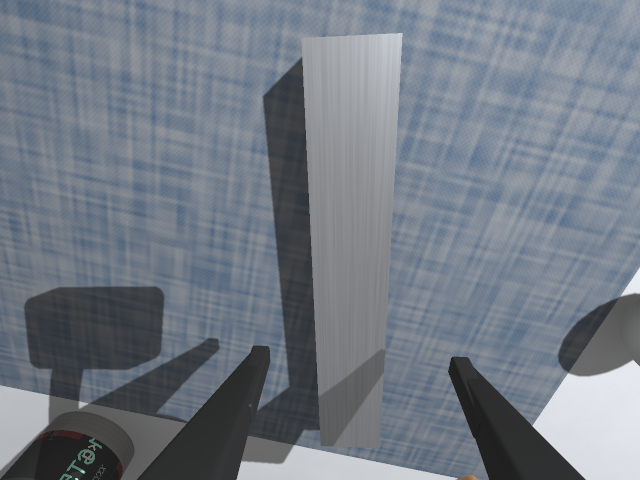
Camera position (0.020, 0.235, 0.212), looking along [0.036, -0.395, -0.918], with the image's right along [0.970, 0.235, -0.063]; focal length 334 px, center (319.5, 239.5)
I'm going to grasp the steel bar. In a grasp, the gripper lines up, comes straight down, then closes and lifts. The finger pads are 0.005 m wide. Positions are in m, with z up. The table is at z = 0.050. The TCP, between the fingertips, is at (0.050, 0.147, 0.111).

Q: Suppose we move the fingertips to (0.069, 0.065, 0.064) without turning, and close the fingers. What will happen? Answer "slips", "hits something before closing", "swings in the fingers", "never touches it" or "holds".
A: swings in the fingers

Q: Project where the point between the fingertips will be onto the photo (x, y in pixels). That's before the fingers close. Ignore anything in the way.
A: (347, 411)

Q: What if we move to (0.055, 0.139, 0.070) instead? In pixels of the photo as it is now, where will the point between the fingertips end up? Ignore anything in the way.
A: (358, 313)

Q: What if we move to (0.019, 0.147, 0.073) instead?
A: (292, 288)
